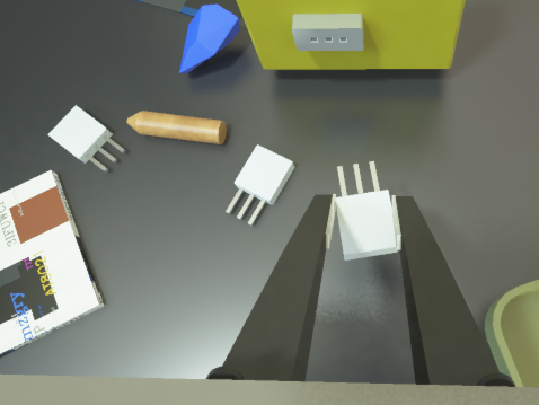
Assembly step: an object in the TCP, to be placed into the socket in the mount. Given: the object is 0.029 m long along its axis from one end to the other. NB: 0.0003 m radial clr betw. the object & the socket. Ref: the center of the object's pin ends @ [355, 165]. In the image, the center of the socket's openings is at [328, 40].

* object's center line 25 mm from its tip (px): [369, 239]
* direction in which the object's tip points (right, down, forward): [-0.16, -0.91, 0.39]
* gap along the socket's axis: 47.4 mm
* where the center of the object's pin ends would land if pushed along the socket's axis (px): [358, 34]
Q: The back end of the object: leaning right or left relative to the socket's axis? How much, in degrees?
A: right, 10 degrees
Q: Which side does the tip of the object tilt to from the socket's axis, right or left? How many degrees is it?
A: left, 10 degrees
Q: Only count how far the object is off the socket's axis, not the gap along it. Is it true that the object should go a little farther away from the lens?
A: Yes
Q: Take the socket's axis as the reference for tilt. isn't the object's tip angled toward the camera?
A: no
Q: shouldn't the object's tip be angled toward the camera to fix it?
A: yes
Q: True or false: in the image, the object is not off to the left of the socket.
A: True
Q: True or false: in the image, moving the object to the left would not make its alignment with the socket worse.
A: True
